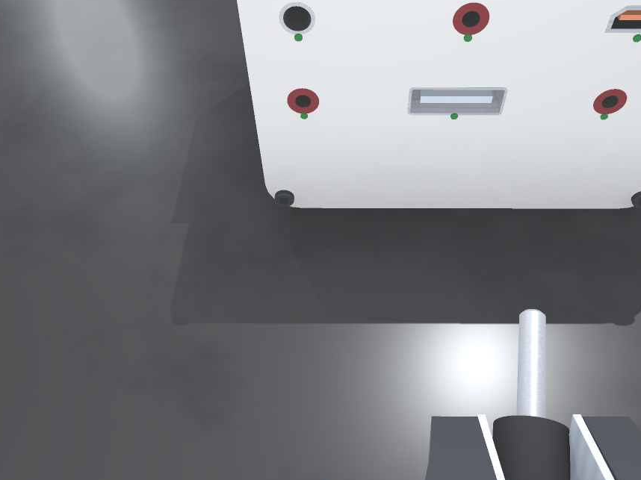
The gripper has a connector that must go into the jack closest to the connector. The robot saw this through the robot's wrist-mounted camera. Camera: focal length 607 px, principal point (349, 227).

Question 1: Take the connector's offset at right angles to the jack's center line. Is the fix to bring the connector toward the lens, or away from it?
Toward the lens, 2.4 mm.
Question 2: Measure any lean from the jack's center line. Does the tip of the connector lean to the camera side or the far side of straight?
It leans to the camera side, by 2°.
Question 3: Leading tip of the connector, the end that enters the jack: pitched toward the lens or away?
Toward the lens
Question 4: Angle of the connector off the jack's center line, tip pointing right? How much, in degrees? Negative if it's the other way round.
12
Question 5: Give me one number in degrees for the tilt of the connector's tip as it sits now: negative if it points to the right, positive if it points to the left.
-12°
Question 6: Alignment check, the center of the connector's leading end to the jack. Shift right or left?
right
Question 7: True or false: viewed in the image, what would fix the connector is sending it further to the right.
True
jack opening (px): (471, 19)
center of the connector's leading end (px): (532, 313)
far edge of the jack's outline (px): (472, 26)
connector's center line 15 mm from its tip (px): (531, 406)
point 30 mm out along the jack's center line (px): (489, 100)
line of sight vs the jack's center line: 33 degrees
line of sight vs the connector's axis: 63 degrees
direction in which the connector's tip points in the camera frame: [0.18, -0.83, 0.54]
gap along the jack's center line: 78.8 mm
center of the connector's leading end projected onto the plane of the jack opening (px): (470, 28)
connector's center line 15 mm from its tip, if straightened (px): (552, 404)
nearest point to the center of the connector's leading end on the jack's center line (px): (535, 304)
